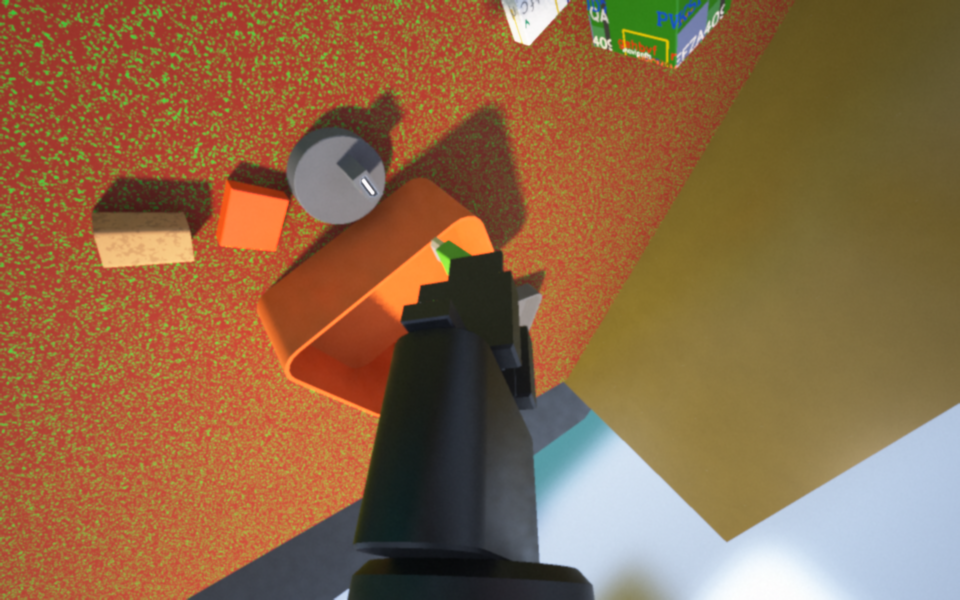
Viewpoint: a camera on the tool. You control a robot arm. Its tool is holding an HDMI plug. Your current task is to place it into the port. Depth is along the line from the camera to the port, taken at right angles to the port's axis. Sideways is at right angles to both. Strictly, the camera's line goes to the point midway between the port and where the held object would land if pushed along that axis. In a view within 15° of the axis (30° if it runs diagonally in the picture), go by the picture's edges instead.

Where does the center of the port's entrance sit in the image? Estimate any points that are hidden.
(368, 187)
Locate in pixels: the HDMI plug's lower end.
(437, 249)
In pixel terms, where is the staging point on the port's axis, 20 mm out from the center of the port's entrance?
(384, 203)
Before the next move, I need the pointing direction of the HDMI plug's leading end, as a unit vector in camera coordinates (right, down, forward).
[-0.62, -0.48, 0.62]
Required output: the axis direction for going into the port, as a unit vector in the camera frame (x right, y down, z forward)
[-0.60, -0.59, 0.53]
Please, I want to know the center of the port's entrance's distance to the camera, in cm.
23.0 cm
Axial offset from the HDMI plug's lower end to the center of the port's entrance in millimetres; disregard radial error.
69.2 mm
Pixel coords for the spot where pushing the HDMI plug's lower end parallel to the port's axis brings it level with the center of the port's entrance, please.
(373, 188)
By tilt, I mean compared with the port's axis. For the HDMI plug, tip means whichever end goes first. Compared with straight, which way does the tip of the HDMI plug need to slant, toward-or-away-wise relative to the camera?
Toward the camera
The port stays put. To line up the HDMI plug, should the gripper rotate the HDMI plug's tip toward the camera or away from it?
Rotate the tip 6° toward the camera.
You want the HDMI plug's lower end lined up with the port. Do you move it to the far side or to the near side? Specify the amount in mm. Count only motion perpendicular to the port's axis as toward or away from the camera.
2.6 mm to the near side
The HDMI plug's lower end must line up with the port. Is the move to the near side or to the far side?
near side
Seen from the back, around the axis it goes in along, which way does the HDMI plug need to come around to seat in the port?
Counterclockwise
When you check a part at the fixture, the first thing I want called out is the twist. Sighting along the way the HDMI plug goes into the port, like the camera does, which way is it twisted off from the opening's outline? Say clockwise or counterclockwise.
clockwise
